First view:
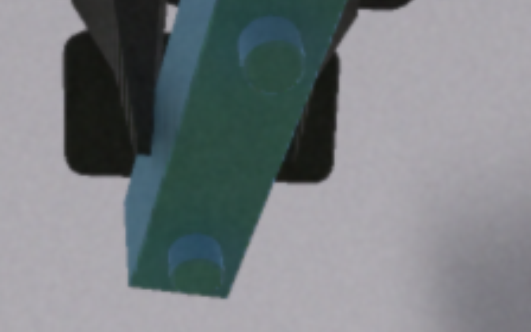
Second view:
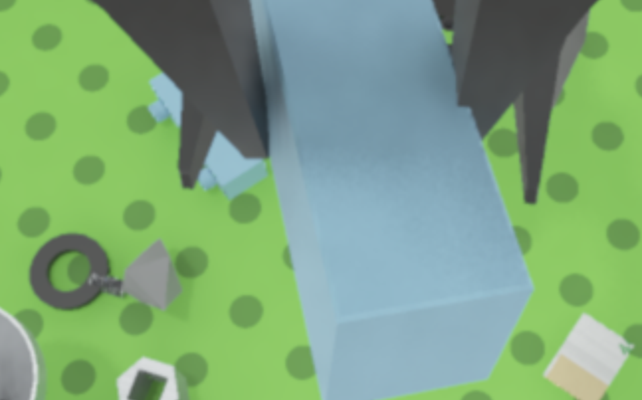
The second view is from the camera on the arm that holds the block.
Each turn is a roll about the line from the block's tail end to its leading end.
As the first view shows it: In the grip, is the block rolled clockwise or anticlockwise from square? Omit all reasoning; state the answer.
Clockwise
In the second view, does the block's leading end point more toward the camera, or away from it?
Away
